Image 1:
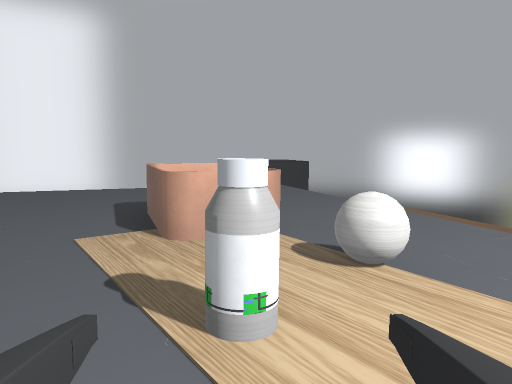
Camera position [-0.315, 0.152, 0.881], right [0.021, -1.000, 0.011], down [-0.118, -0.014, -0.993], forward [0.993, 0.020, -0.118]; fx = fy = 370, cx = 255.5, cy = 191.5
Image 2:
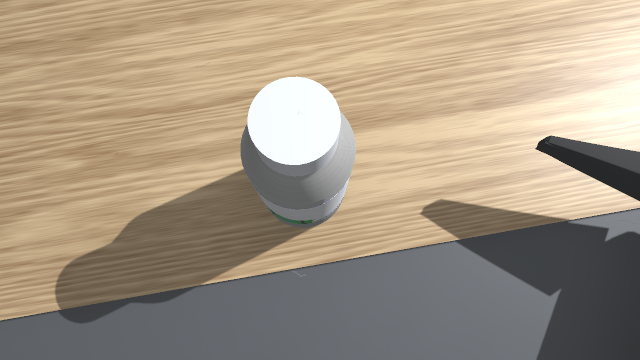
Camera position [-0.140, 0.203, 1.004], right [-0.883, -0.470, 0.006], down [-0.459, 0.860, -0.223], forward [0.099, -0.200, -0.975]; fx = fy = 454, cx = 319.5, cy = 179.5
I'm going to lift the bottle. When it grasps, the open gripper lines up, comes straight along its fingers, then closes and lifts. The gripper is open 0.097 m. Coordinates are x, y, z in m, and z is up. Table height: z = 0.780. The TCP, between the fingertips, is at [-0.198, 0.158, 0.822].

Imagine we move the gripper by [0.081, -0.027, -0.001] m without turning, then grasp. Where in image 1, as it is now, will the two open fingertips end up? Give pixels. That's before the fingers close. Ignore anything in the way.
[212, 257] and [388, 258]

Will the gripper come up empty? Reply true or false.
true

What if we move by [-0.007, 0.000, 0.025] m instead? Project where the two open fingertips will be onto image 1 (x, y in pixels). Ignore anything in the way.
[84, 257] and [400, 258]

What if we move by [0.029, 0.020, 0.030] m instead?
[76, 218] and [318, 220]

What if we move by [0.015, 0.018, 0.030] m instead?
[64, 227] and [331, 228]

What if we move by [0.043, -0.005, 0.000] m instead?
[152, 280] and [368, 280]

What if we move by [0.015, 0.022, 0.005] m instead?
[56, 293] and [317, 293]

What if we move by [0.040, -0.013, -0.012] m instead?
[167, 309] and [385, 308]

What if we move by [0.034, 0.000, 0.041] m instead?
[130, 191] and [367, 193]

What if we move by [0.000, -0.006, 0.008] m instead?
[114, 305] and [407, 305]
